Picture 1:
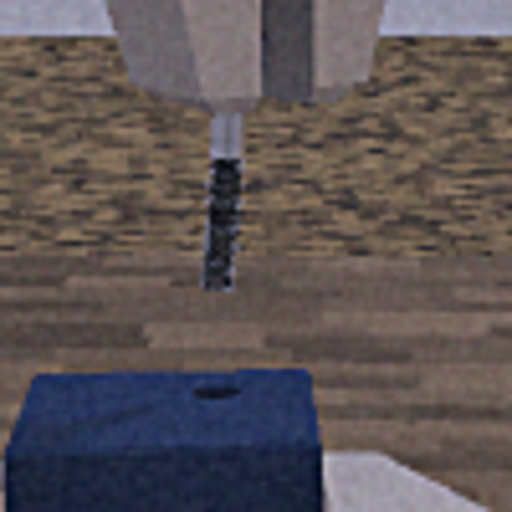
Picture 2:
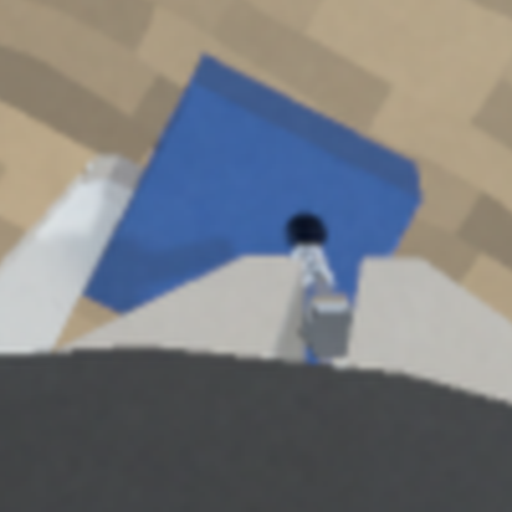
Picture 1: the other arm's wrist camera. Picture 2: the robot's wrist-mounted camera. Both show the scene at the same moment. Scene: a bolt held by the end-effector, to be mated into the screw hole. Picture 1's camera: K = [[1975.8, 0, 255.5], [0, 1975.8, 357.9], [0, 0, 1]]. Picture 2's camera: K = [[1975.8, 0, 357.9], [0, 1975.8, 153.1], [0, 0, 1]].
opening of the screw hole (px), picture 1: [215, 392]
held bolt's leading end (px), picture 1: [216, 289]
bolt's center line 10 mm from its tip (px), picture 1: [227, 169]
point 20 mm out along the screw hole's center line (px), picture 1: [209, 156]
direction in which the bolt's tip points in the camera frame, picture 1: [-0.09, 0.98, 0.19]
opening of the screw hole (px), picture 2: [305, 233]
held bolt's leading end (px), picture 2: [306, 260]
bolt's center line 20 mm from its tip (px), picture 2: [331, 328]
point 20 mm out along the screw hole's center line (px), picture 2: [299, 296]
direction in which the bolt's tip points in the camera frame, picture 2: [-0.13, -0.22, 0.97]
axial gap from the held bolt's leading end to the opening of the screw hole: 9 mm
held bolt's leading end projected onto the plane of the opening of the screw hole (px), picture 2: [308, 234]
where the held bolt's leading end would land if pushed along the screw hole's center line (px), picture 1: [218, 392]
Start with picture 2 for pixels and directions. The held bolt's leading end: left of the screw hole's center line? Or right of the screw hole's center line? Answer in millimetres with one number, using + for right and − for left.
0
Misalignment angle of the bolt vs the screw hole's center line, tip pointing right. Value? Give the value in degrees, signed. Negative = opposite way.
-7
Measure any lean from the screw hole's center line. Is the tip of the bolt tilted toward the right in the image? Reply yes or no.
no
